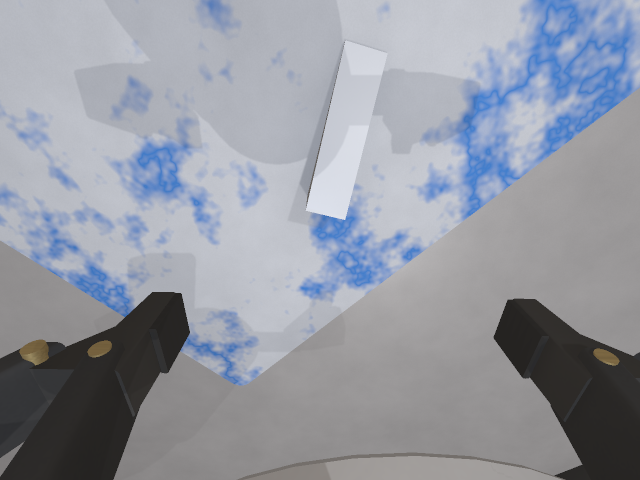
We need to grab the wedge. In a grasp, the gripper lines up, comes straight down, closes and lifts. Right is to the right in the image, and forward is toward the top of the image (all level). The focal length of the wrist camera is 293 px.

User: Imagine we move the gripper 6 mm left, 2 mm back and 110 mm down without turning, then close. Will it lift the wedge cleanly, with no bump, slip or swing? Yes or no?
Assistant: Yes

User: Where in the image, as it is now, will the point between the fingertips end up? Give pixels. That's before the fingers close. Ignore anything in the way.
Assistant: (322, 208)

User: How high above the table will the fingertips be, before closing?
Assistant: 17 mm

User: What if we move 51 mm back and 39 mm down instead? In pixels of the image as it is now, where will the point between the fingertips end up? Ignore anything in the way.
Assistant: (334, 342)

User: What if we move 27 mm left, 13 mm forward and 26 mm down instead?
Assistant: (270, 245)
